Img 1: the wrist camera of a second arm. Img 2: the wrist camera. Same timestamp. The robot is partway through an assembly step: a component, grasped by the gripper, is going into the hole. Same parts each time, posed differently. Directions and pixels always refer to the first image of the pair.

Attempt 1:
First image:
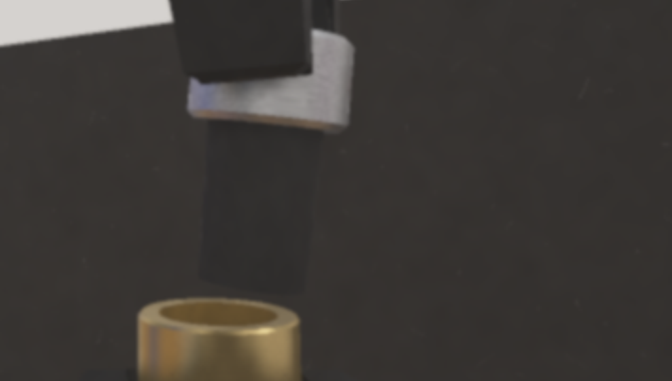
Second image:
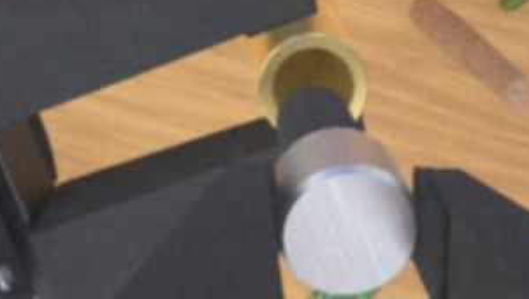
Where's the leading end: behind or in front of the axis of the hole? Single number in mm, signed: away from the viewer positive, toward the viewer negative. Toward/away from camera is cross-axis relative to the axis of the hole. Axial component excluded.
-1.5

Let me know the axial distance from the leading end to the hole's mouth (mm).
4.6 mm

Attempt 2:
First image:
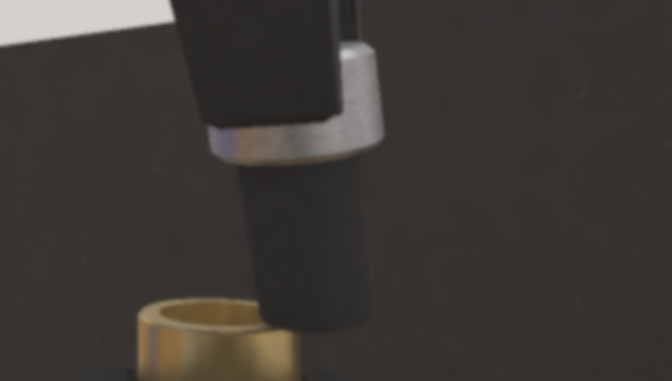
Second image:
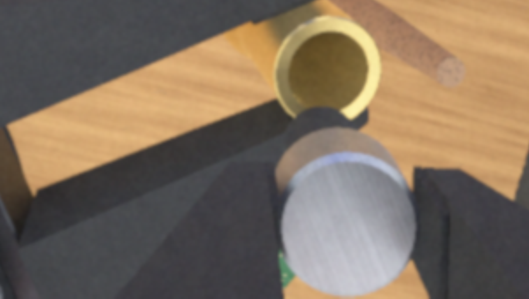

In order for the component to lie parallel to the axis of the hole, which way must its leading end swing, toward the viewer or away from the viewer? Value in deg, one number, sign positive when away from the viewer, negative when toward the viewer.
-10.1

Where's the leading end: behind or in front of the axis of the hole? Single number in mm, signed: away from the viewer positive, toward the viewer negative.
-4.2

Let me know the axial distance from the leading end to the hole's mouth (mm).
1.6 mm

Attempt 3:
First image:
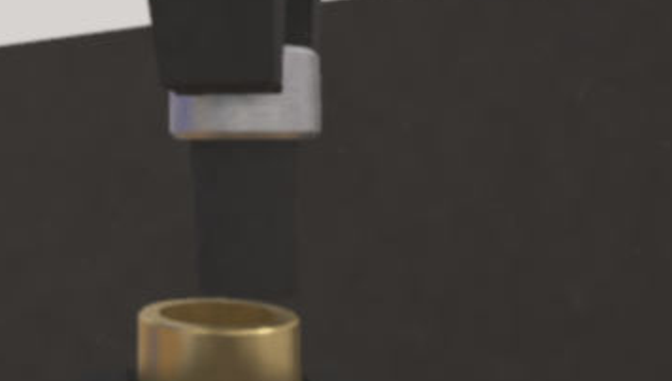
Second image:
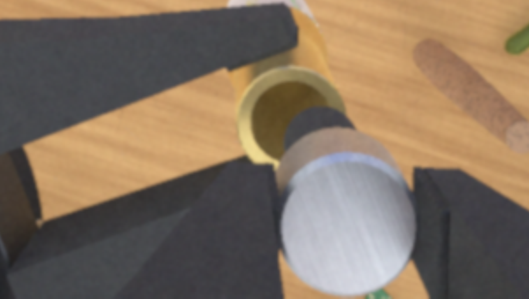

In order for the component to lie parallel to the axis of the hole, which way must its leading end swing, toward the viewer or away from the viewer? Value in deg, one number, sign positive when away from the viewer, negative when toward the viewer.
0.0

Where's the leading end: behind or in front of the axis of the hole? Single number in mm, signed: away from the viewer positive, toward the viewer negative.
4.9

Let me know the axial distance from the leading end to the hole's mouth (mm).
2.6 mm

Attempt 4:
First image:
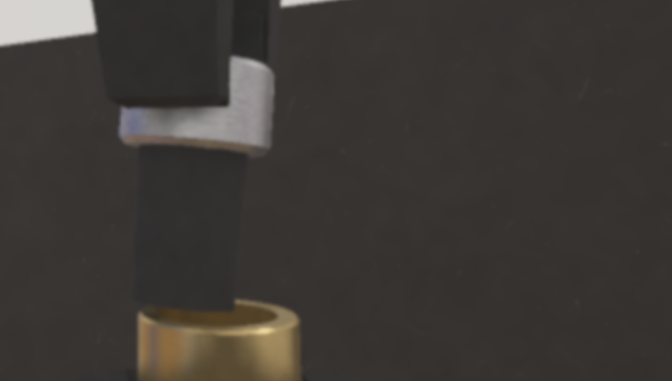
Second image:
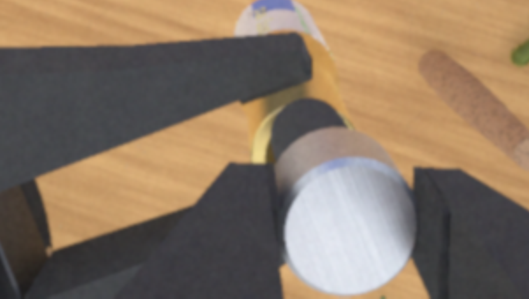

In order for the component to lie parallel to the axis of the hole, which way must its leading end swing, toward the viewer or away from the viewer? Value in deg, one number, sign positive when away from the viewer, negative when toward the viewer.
4.1

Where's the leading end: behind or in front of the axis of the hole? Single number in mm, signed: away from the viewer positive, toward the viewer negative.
1.3

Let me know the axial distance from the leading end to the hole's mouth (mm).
1.0 mm
